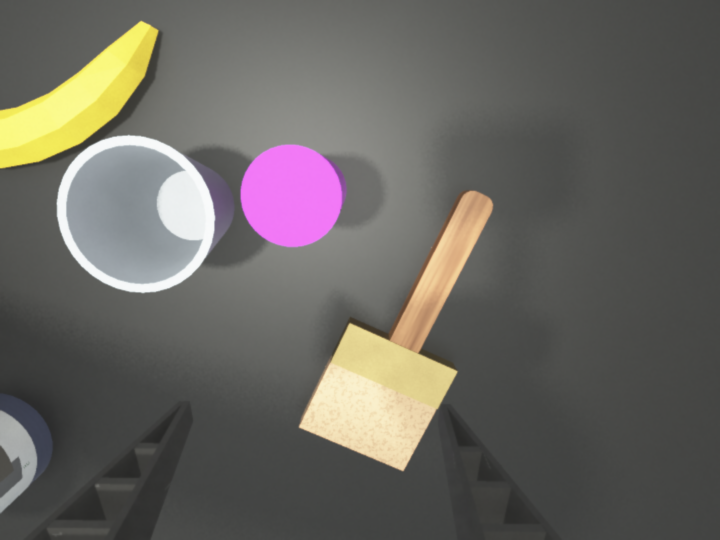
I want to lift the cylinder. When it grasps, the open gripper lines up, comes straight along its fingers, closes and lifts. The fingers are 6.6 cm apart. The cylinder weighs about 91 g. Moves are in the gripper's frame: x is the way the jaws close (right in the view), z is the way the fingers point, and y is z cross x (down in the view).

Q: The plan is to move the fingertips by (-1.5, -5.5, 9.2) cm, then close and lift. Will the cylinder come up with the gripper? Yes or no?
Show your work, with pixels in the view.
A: Open fingertips: (206, 134) and (377, 137)
Their height above the table: 7.9 cm
Way in: clear.
The fingers overlap it by 1.2 cm from their tips.
They meet a corner or a slope.
That's too steep for friction to hold.
Answer: No
